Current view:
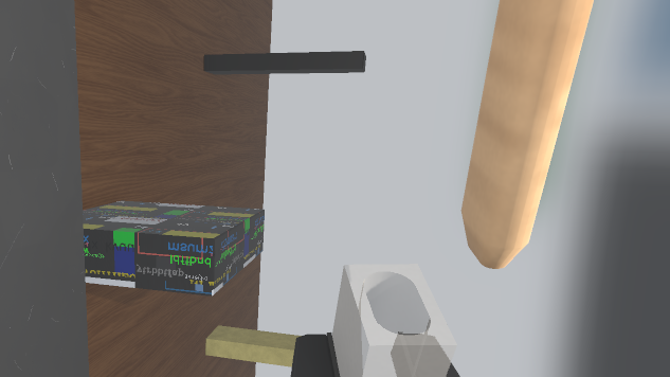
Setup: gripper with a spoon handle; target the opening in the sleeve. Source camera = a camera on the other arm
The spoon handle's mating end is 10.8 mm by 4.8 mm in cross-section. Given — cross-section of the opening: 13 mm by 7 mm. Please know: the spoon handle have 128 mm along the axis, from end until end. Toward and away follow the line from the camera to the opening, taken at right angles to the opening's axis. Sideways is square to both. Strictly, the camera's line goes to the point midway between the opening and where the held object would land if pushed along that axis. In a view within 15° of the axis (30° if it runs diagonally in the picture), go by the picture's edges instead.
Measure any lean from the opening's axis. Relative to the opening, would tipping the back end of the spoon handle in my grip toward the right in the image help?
Yes
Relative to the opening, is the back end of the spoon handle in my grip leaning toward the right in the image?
No
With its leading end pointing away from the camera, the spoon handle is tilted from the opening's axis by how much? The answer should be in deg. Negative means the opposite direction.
-1
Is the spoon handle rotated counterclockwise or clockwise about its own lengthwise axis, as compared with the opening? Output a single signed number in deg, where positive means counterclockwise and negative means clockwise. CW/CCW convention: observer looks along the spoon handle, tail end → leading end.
0
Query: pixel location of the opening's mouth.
(395, 301)
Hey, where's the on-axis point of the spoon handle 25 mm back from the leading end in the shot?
(537, 25)
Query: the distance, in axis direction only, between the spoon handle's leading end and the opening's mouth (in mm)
8.8 mm
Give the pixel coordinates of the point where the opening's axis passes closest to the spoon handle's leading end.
(409, 245)
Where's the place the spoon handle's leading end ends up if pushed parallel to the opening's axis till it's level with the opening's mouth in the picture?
(466, 310)
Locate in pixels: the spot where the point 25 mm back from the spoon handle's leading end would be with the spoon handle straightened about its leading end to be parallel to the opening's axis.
(567, 27)
